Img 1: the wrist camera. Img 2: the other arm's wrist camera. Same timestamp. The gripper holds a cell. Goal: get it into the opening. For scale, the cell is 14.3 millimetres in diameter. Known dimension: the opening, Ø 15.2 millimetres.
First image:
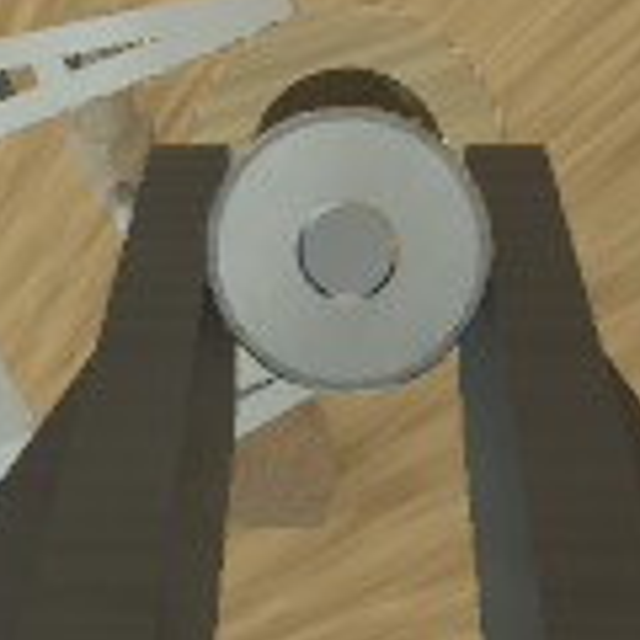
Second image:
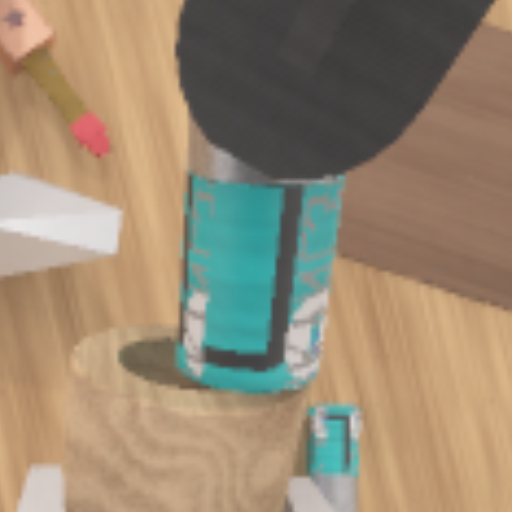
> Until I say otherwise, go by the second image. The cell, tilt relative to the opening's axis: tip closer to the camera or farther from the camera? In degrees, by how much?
2.8° farther
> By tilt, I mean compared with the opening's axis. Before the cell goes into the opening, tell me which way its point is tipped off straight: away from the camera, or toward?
Away
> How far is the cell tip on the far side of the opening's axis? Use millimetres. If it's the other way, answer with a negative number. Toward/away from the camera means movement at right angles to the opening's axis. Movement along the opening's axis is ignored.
-0.8
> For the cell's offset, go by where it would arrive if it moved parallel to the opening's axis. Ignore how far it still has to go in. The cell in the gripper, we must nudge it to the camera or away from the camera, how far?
Away from the camera, 0.8 mm.
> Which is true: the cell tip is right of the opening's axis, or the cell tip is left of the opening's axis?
right
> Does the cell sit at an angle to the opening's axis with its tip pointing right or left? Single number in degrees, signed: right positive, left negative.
4.5
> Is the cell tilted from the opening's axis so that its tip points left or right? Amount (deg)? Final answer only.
4.5° right
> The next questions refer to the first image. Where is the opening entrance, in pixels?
[347, 167]
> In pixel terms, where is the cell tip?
[348, 245]
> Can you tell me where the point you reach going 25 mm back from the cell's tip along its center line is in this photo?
[348, 247]
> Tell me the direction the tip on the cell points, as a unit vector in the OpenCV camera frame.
[0.01, 0.01, 1.00]
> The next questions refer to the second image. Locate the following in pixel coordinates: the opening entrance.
[189, 362]
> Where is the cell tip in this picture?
[246, 366]
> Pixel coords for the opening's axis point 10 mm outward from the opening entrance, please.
[203, 268]
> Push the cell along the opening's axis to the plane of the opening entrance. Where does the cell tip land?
[245, 373]
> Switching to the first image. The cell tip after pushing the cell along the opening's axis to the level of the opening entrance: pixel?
[347, 244]
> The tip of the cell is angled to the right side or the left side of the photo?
It is angled to the right side.
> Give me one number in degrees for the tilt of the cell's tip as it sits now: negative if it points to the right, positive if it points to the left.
-3.4°
